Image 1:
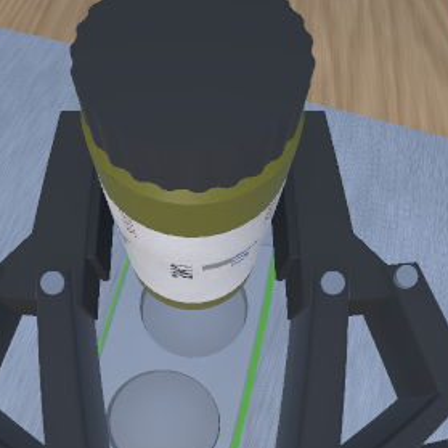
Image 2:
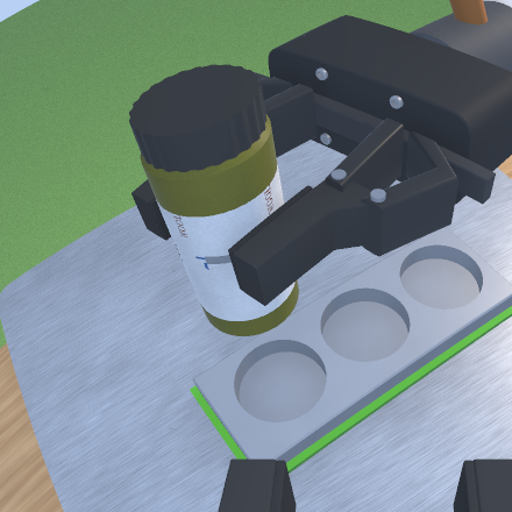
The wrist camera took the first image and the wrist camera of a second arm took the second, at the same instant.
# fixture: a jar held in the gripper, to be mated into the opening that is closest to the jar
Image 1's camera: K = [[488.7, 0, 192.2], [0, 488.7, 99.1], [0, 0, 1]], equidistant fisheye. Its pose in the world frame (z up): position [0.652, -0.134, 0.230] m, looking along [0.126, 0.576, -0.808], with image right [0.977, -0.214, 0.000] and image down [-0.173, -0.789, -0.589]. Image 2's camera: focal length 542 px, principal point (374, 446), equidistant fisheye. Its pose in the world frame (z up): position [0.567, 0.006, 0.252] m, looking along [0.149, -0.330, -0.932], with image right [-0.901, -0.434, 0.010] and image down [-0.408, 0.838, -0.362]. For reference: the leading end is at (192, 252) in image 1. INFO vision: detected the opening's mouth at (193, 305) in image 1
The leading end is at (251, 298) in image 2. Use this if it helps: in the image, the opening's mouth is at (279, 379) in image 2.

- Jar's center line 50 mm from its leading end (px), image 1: (192, 177)
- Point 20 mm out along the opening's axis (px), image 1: (194, 295)
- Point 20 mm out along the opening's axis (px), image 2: (273, 358)
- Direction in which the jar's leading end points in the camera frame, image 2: [-0.01, 0.36, 0.93]
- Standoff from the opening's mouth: 69.5 mm
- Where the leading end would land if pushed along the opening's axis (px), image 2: (277, 382)
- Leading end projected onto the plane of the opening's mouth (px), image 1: (192, 300)

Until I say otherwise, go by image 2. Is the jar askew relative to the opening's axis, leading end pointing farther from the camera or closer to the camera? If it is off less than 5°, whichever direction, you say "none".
none

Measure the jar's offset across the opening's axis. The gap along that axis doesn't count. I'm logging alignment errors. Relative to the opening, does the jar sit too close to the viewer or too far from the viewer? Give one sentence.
It sits too close to the viewer.

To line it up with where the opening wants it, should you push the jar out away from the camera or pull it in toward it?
Push out

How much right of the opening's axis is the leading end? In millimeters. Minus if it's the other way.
-1.4

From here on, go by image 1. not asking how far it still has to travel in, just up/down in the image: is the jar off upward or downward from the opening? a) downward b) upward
b

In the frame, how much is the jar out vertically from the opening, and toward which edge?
2.0 mm, toward the top edge
